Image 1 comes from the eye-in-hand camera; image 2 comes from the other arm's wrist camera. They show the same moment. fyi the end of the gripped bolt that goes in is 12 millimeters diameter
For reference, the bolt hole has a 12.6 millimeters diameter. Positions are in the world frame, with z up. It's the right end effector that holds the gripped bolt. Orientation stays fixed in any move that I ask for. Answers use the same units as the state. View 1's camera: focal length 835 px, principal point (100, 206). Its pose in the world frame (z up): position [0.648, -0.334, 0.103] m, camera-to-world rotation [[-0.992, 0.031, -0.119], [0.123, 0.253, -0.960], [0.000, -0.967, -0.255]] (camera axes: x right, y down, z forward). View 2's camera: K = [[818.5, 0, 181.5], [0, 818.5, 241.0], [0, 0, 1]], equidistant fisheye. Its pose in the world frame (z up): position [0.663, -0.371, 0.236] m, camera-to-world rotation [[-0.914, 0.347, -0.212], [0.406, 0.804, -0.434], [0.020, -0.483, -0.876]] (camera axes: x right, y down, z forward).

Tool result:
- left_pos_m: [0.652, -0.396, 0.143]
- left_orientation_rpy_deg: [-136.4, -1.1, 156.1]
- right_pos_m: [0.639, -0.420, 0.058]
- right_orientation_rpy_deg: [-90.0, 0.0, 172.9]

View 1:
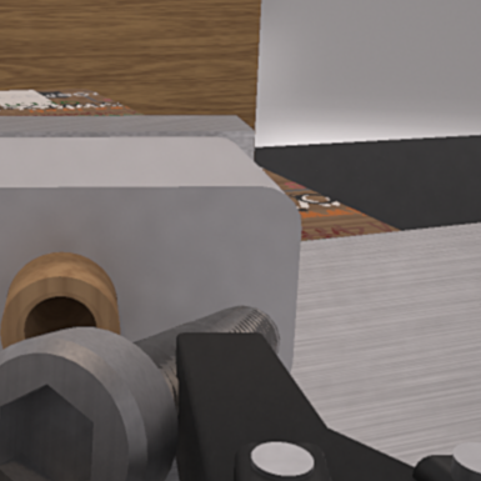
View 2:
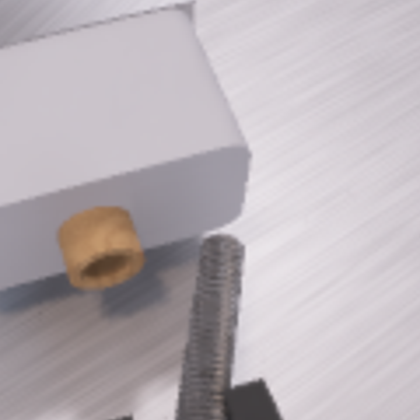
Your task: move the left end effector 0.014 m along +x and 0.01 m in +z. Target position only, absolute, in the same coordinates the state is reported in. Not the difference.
[0.666, -0.396, 0.153]
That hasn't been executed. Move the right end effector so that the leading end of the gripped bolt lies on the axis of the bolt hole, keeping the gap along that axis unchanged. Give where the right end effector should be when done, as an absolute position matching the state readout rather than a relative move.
[0.670, -0.423, 0.058]
